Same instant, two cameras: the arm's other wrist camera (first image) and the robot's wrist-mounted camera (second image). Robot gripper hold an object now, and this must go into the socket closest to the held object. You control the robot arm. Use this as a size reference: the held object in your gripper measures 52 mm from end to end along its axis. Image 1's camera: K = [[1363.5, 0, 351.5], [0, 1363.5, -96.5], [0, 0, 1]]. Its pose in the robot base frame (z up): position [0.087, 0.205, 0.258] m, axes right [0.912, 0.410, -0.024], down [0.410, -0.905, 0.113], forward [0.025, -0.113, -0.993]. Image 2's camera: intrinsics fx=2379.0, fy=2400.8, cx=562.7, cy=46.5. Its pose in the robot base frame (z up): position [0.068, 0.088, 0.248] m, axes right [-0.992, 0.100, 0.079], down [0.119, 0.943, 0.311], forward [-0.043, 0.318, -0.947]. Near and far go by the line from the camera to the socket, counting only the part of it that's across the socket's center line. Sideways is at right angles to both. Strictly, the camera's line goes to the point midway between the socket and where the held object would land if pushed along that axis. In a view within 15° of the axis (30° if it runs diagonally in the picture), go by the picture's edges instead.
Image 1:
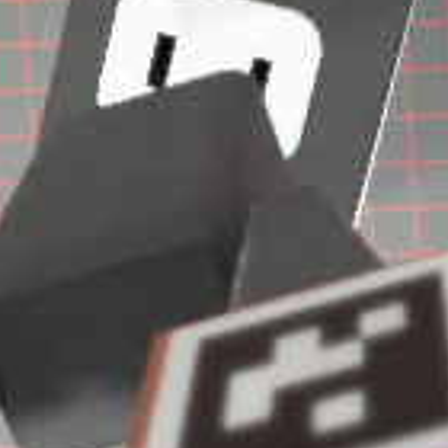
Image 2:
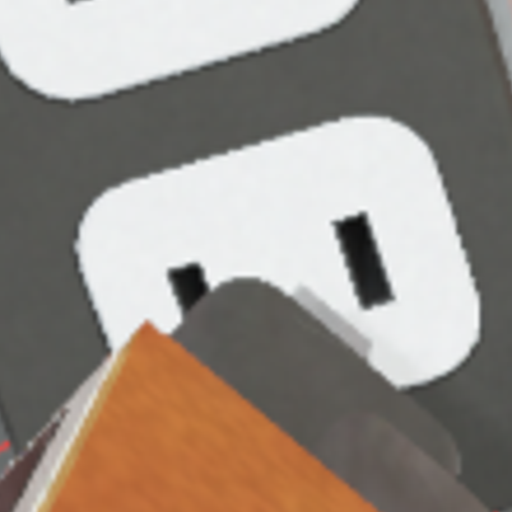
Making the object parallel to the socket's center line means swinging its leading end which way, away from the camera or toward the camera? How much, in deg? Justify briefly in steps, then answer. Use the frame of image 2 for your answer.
If it were straight, the object would be seen about 26° from end-on
It's seen about 22° from end-on
Its tail end leans 26 - 22 = 4° toward the camera, so its leading end points away from the camera
Final answer: Toward, 4 deg

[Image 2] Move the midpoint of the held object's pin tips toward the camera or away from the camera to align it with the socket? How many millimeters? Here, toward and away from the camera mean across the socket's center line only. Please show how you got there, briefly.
Image 2: leading end at (268, 385), socket at (281, 286)
Image 1: leading end at (192, 109), socket at (208, 73)
Let g be the gap along the axis, d the offset away from image 2's camera, and s the offset to the right in image 2
s ≈ -0.3 mm
In image 2 it looks 6.6 mm out along the axis: 0.4 g + 0.91 d = 6.6
In image 1 it looks 4.5 mm out along the axis: 0.27 g - 0.95 d - 0.13 s = 4.5
Solving: g = 16.5 mm, d = 0.0 mm
Final answer: 0.0 mm

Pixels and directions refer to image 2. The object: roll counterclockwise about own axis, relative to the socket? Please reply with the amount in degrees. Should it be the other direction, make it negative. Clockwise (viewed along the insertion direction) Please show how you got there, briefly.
Across its leading end, its midline runs from (232, 355) to (304, 415)
Matched to the socket, that would run from (254, 342) to (282, 428)
So it's rolled about 32° counterclockwise
Final answer: 32
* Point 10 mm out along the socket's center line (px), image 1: (198, 92)
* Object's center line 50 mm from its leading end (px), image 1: (122, 337)
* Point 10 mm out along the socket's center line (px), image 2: (276, 344)
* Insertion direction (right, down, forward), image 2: [-0.08, -0.31, 0.95]
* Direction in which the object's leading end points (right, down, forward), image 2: [0.00, -0.23, 0.97]
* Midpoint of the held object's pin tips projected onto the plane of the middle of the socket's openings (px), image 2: (277, 284)
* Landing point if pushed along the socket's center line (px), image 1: (210, 75)

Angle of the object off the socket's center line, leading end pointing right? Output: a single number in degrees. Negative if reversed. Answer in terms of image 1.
-4

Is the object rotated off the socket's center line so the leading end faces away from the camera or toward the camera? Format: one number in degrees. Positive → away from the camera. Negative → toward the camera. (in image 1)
-5
